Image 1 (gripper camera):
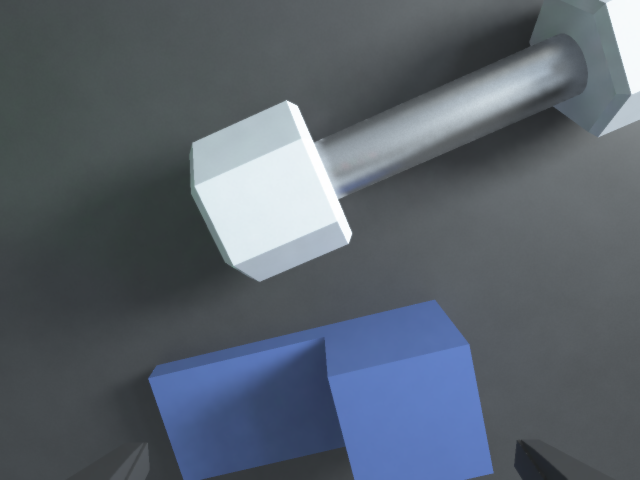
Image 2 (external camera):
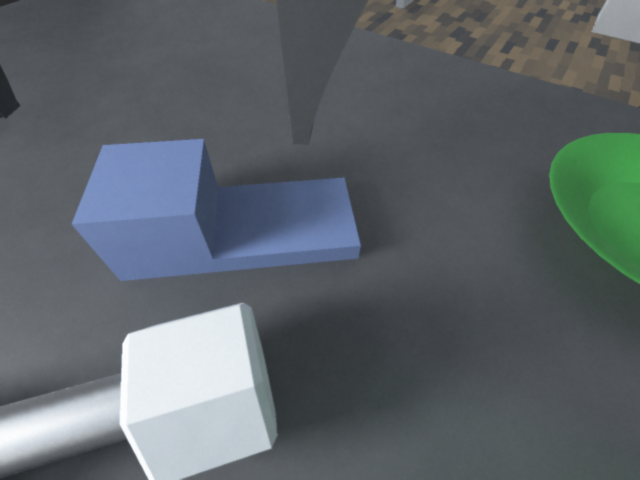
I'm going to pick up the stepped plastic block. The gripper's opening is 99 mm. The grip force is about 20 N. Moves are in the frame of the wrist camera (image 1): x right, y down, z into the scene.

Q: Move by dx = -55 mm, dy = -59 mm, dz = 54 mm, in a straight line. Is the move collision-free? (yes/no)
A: no

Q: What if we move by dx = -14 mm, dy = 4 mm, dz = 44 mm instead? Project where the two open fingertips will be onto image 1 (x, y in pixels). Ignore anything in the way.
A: (154, 412) and (428, 410)

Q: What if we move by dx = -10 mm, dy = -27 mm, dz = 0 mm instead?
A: (112, 354) and (479, 353)

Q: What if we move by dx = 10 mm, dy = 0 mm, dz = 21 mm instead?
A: (203, 426) and (519, 424)
